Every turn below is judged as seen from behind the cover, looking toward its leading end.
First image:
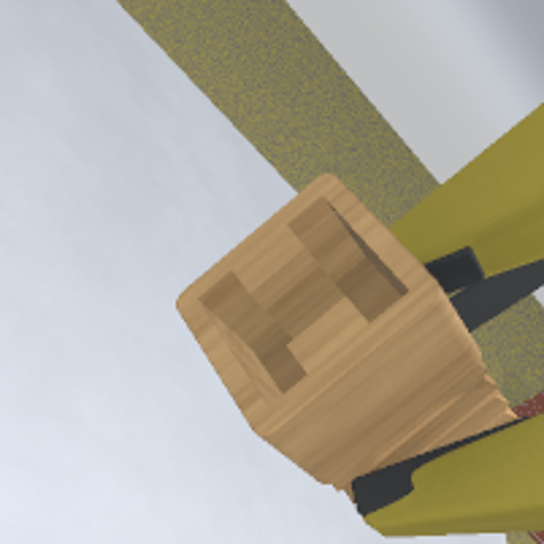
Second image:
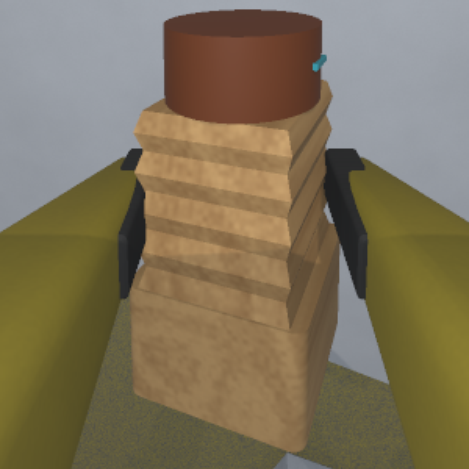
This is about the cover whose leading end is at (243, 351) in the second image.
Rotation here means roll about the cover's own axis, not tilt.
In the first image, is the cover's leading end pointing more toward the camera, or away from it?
Toward
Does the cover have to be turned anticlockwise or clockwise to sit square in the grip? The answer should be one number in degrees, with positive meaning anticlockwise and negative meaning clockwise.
21
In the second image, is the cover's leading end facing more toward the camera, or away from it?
Away
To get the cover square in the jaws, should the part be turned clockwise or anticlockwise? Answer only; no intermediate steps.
Anticlockwise
